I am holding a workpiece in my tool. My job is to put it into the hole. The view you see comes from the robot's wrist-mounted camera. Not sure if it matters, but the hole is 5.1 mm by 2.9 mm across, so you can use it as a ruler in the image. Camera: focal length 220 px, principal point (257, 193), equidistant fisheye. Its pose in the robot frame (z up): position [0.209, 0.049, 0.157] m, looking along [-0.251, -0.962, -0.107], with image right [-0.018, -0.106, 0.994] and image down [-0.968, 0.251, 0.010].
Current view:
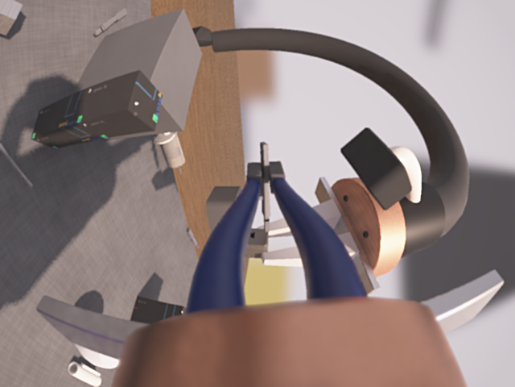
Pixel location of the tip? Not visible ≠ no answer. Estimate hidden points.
(266, 230)
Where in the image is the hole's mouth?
(252, 235)
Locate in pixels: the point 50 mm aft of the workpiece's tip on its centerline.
(264, 154)
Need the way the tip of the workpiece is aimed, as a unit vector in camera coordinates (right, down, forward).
[0.04, 0.89, 0.46]
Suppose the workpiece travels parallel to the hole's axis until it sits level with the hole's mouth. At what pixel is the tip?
(266, 234)
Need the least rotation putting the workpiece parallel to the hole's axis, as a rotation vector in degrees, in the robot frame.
[1, -2, 18]
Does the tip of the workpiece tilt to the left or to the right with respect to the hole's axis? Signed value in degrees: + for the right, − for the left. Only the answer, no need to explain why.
0
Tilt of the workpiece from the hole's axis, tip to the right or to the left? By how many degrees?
0 degrees
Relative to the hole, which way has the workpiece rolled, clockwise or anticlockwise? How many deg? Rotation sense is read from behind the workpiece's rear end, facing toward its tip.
Can't tell exactly from this view: somewhere between 4 degrees clockwise and 36 degrees anticlockwise. A closer look or another angle would help.
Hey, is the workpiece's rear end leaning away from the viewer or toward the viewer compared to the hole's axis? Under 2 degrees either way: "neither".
Away
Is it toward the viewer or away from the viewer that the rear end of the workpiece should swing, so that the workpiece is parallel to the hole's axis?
Toward
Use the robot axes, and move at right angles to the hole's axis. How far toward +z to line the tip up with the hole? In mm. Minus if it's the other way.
-9.2
